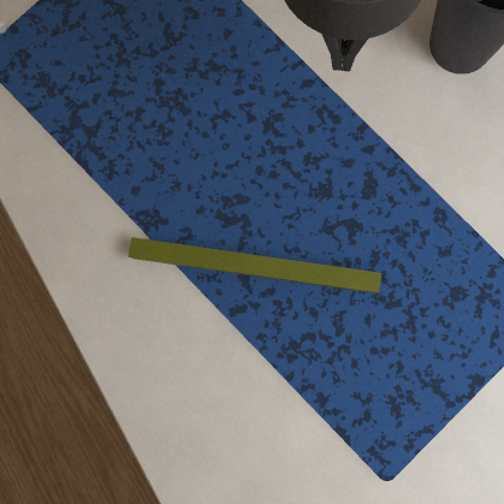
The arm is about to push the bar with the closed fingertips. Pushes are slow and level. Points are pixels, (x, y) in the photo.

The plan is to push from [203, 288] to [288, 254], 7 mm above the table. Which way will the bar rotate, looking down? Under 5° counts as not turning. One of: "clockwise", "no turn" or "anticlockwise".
no turn
